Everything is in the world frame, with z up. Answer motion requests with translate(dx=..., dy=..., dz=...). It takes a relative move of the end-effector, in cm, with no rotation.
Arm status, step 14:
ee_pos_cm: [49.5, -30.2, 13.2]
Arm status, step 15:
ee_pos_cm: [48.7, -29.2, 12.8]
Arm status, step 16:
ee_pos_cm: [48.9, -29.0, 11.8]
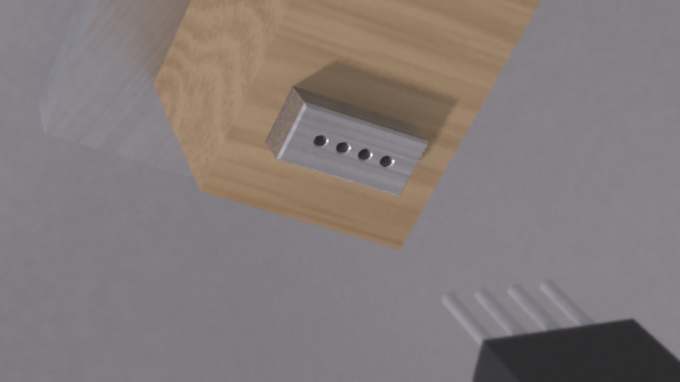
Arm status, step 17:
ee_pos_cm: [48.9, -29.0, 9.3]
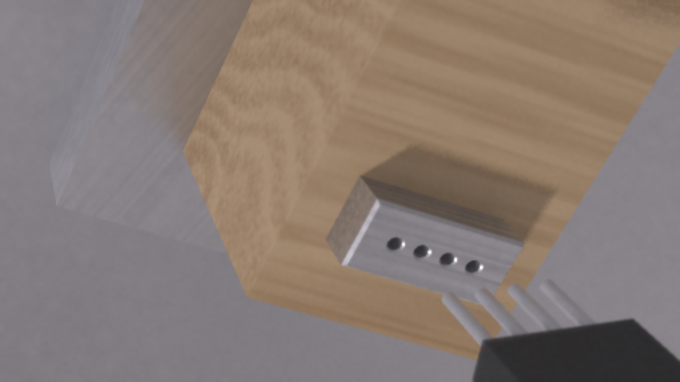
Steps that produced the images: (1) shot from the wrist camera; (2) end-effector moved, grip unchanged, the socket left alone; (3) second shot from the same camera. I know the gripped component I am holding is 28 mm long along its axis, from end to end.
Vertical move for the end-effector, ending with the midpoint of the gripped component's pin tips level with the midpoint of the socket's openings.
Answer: translate(dx=0.0, dy=0.0, dz=-1.8)
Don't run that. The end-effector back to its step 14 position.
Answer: translate(dx=0.6, dy=-1.2, dz=3.9)
